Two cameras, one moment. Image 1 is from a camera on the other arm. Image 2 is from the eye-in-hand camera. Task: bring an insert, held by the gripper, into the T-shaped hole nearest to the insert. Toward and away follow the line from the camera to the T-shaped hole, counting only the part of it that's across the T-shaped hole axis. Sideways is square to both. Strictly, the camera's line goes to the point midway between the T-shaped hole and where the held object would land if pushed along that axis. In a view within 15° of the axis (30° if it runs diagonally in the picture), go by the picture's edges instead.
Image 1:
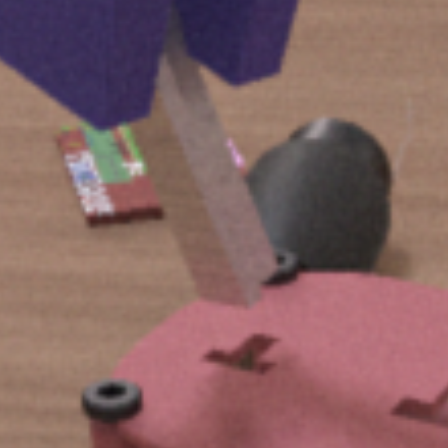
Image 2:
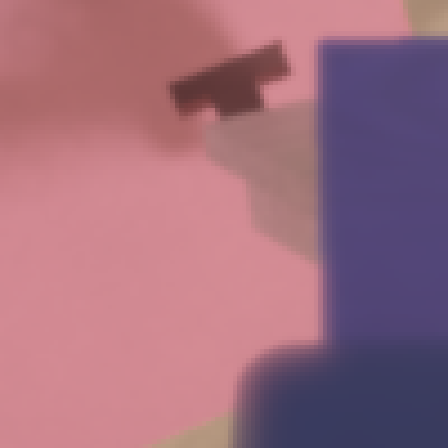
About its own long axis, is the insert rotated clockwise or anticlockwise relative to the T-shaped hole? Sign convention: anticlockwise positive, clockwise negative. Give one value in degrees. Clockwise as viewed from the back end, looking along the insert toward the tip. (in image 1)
-14
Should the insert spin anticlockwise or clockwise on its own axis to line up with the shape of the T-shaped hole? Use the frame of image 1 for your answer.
Anticlockwise
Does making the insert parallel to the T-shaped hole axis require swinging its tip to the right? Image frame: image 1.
No
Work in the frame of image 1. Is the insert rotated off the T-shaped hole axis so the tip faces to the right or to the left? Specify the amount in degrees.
18 degrees right
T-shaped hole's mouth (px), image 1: (249, 351)
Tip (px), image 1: (248, 285)
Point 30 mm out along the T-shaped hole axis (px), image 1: (236, 82)
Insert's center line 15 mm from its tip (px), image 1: (196, 160)
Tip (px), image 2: (264, 167)
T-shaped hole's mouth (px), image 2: (242, 111)
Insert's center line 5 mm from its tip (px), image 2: (300, 186)
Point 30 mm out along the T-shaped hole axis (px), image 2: (380, 367)
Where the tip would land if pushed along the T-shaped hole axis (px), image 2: (233, 108)
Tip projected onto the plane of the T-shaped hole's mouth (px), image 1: (251, 354)
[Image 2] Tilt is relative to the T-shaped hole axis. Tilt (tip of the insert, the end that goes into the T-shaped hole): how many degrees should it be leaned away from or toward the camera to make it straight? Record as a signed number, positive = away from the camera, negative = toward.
-8°
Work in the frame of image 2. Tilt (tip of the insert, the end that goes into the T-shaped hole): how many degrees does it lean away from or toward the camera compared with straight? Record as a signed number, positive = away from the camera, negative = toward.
8°
